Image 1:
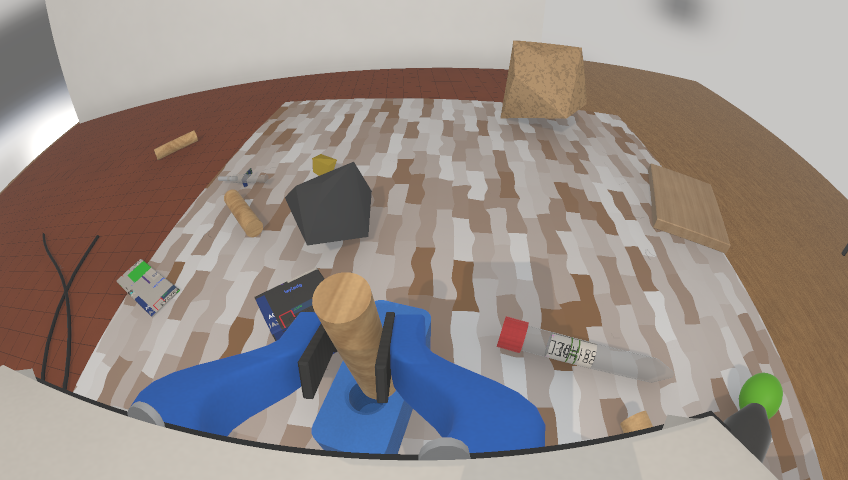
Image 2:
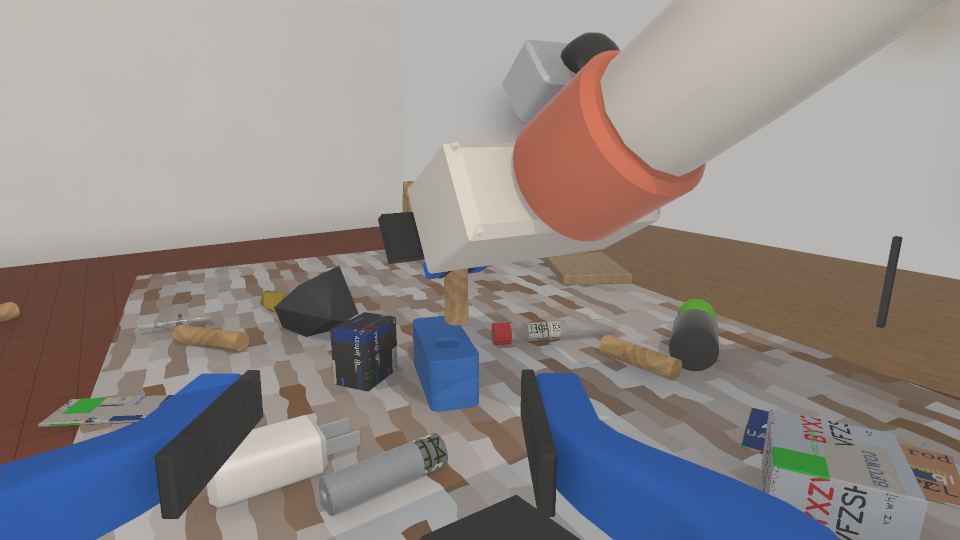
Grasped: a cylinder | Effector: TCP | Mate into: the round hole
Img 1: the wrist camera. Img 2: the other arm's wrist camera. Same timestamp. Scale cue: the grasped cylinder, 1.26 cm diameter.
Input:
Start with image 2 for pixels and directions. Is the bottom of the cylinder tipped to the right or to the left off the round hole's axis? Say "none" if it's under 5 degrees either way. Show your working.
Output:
Bottom at (456, 319)
20 mm back along its center line: (456, 285)
If it were straight, that would be at (456, 283)
The difference has a component of 0.1 px to the right
At about 1.91 px/mm, that's 0.1 / 1.91 = 0.1 mm
Its top leans asin(0.1 / 20) = 0° that way
Final answer: none

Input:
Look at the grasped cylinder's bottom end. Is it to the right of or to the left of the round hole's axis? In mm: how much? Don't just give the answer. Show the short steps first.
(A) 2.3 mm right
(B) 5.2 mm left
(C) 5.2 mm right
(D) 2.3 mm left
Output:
Bottom at (456, 319), round hole at (447, 342)
Gap along the axis ≈ 12.0 mm
Pushed straight in, it lands at (456, 340)
Its miss has a component of 9.7 px to the right
Scale that way ≈ 1.86 px/mm
Offset = 9.7 / 1.86 = 5.2 mm
Final answer: C

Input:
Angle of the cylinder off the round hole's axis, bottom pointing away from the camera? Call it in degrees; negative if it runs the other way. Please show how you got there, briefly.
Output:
Bottom at (456, 319)
20 mm back along its center line: (456, 285)
If it were straight, that would be at (456, 283)
The difference has a component of 1.4 px nearer to the camera
At about 0.54 px/mm, that's 1.4 / 0.54 = 2.6 mm
Its top leans asin(2.6 / 20) = 7° that way, so its bottom points further from the camera
Final answer: +7

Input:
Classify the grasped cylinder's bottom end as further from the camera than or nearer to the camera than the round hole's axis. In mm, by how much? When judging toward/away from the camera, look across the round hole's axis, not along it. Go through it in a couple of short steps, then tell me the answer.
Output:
Image 2: bottom at (456, 319), round hole at (447, 342)
Image 1: bottom at (379, 381), round hole at (366, 394)
Let g be the gap along the axis, d the offset away from image 2's camera, and s the offset to the right in image 2
s ≈ 5.2 mm
In image 2 it looks 11.9 mm out along the axis: 0.92 g + 0.38 d = 11.9
In image 1 it looks 5.2 mm across the axis (right is positive): 0.74 d + 0.67 s = 5.2
Solving: g = 12.0 mm, d = 2.3 mm
Final answer: Further, 2.3 mm
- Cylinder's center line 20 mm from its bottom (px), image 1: (367, 355)
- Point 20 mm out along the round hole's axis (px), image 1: (358, 367)
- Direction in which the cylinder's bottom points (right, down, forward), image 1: [0.06, 0.67, 0.74]
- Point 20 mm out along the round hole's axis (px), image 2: (446, 307)
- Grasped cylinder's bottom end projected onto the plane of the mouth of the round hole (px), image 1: (382, 396)

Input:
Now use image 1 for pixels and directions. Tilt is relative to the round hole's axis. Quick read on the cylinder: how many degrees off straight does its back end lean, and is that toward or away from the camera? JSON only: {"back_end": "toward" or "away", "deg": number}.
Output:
{"back_end": "toward", "deg": 5}

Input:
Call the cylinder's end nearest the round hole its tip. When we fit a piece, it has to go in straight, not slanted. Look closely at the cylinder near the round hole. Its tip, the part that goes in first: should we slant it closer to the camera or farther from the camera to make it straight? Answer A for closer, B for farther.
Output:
A
